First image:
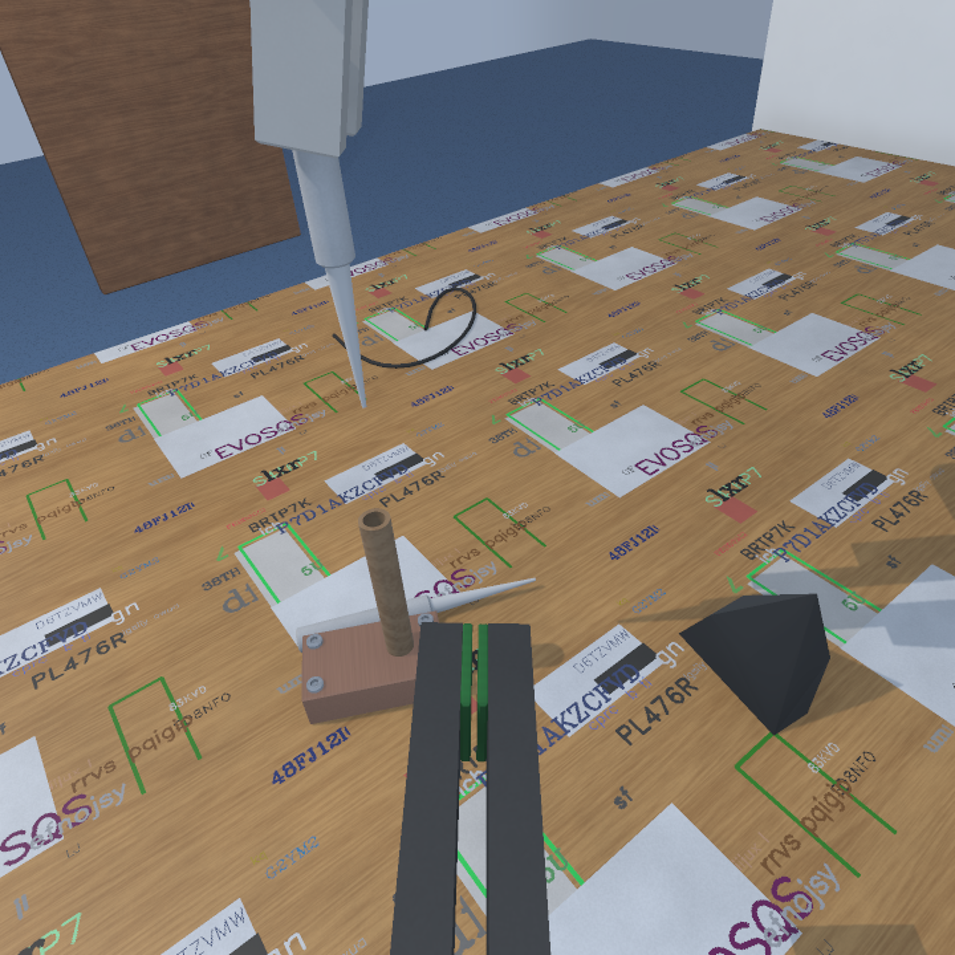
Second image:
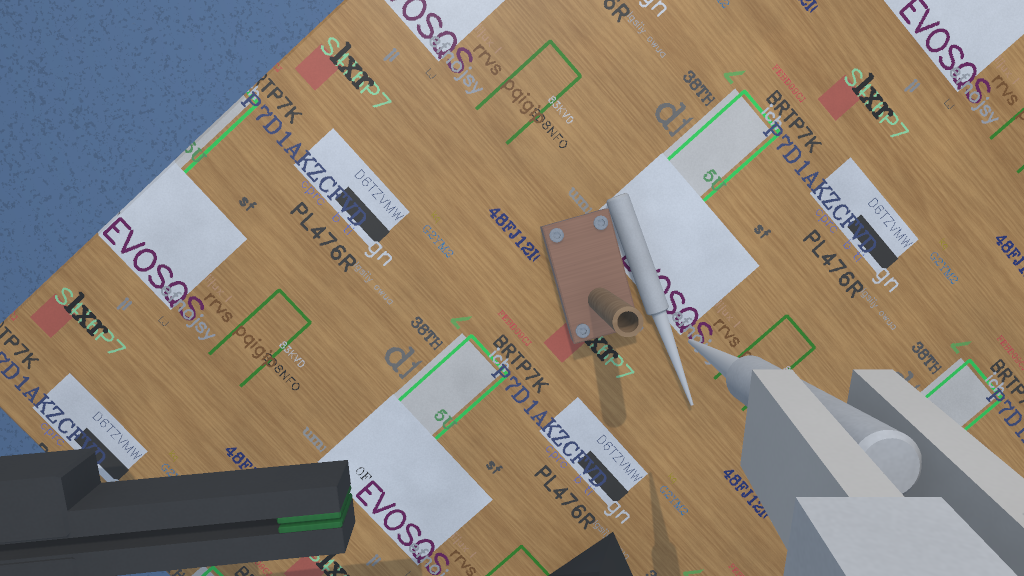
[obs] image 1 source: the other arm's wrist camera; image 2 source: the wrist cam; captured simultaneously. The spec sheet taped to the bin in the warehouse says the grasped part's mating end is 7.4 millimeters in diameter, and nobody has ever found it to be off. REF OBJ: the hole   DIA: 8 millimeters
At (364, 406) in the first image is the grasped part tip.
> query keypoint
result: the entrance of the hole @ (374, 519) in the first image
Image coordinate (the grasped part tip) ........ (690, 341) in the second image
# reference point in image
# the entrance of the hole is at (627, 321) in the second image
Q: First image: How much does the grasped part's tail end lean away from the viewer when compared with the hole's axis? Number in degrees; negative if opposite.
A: 0

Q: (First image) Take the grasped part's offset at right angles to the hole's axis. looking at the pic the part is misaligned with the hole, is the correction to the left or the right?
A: to the left

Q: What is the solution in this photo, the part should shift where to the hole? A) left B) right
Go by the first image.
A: A

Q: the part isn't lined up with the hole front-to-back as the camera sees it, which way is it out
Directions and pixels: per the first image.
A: back, away from the camera

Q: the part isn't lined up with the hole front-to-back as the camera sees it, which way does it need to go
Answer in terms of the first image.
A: forward, toward the camera
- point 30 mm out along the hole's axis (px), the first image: (360, 451)
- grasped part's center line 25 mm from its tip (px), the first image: (351, 339)
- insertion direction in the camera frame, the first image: [0.06, 0.78, 0.62]
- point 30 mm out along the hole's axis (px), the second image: (645, 335)
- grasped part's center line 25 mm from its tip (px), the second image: (715, 357)
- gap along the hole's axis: 39 mm
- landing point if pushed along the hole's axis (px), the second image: (661, 322)
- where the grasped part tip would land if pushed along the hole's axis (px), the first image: (381, 496)
